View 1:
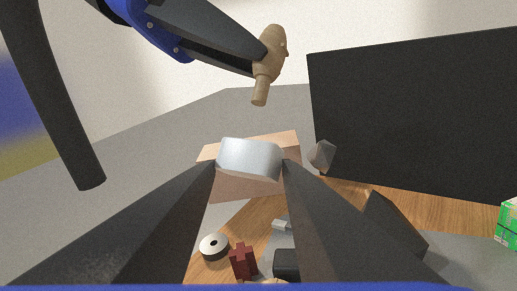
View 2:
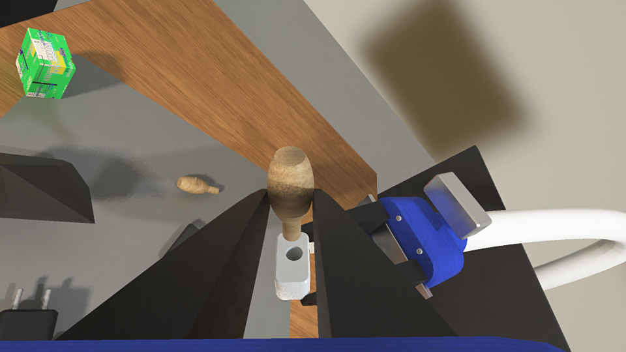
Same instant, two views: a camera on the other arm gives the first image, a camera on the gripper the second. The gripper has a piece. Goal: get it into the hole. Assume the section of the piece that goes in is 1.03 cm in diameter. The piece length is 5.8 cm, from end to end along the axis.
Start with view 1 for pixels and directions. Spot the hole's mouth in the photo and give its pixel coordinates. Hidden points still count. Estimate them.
[255, 144]
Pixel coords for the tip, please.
[257, 103]
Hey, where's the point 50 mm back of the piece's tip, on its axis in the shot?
[273, 40]
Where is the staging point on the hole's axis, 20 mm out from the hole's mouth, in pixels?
[262, 114]
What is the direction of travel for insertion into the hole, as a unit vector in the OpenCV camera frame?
[-0.24, 0.94, -0.26]
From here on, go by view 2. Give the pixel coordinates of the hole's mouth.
[294, 253]
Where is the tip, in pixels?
[291, 234]
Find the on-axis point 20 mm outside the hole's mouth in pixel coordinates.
[293, 234]
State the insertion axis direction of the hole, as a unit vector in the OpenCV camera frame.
[-0.01, 0.73, 0.68]
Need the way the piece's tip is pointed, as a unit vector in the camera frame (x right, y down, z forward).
[-0.03, 0.72, 0.69]
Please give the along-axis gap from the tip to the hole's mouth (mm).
28.4 mm
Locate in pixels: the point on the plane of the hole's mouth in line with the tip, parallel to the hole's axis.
[293, 261]
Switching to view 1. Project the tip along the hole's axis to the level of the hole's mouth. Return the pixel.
[247, 143]
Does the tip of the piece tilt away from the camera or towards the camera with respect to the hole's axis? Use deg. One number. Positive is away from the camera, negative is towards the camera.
0
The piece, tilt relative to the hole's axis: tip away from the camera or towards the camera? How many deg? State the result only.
0°
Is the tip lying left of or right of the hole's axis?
left
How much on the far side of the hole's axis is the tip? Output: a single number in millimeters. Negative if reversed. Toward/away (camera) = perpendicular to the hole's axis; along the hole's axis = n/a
3.4
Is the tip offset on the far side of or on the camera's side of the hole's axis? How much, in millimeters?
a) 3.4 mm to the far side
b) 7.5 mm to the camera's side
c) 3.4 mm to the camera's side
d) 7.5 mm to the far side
a
